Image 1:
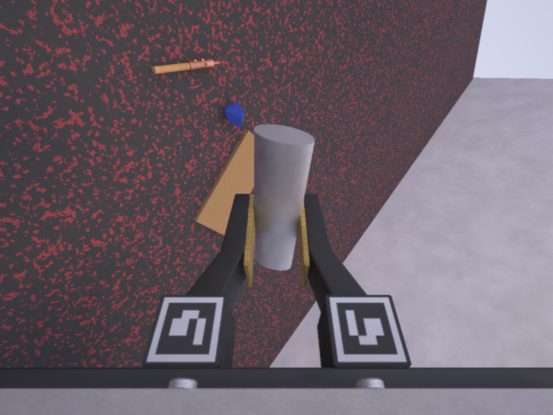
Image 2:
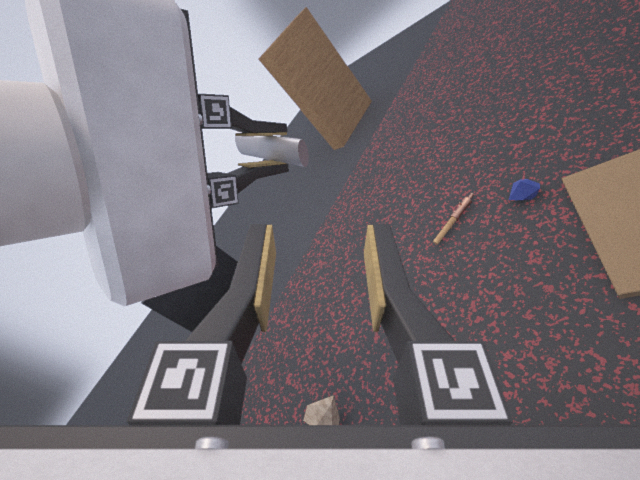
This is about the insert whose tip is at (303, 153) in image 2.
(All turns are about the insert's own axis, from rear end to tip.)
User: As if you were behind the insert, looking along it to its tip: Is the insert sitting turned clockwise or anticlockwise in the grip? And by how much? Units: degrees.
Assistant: clockwise, 16°

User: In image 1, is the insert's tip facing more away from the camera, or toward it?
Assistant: away
